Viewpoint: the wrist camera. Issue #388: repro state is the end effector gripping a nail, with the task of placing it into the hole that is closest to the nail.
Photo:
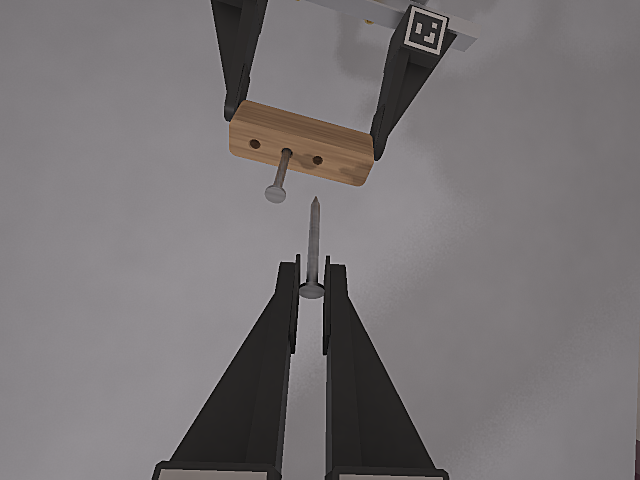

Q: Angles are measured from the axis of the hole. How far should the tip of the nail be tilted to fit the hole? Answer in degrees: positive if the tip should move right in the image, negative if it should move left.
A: +3°
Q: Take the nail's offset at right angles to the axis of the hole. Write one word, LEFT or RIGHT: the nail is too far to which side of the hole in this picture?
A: RIGHT
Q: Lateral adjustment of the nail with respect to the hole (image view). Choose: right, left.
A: Left
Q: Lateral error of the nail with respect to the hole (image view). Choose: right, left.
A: Right
